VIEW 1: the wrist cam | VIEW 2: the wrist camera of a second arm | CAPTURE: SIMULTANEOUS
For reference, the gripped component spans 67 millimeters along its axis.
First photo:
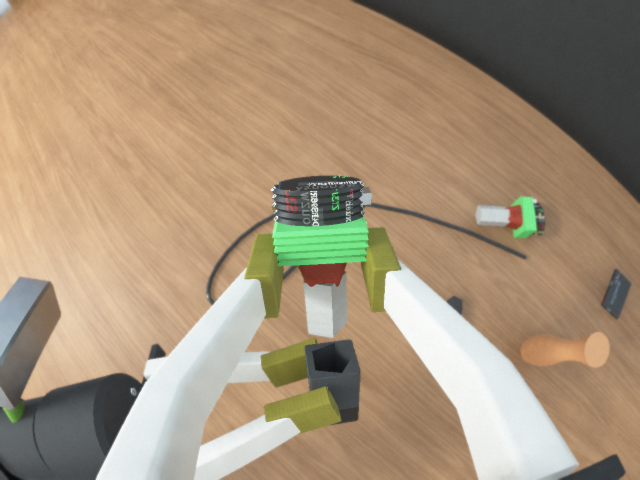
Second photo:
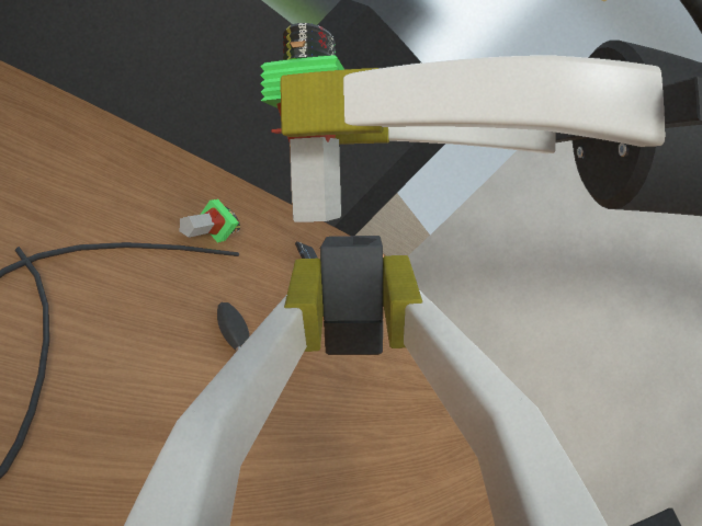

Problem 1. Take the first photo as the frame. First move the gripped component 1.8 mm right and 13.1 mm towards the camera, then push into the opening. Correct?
Not yet. Roll the gripped component 6° counterclockwise, as seen from its back end. Then make that move, and push it straight in.
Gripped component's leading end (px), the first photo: (325, 324)
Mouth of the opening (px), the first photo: (331, 358)
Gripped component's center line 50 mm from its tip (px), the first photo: (320, 225)
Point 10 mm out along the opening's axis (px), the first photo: (330, 342)
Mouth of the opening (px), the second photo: (352, 240)
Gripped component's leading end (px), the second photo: (314, 218)
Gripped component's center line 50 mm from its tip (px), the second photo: (310, 80)
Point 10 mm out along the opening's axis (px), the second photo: (351, 213)
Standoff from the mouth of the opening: 8.3 mm
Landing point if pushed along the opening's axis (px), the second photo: (315, 241)
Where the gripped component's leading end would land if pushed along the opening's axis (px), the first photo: (326, 337)
